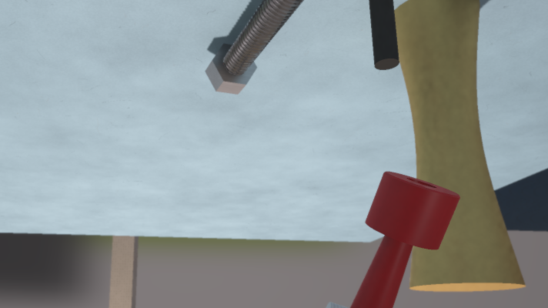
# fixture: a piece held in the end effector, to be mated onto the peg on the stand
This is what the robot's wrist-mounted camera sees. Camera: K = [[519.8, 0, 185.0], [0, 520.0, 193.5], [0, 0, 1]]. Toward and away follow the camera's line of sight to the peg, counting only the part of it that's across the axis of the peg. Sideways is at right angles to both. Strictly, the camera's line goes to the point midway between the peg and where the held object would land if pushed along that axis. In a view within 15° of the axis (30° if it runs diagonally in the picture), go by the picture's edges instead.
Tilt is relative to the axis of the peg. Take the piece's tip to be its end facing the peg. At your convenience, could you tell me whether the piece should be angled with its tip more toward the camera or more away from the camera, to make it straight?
Away
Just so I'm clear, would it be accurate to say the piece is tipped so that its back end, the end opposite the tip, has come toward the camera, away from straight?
No
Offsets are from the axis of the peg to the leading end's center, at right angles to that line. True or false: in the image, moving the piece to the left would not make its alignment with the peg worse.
True
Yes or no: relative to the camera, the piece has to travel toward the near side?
No
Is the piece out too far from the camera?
No
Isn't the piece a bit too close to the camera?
Yes
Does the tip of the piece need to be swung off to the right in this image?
No.
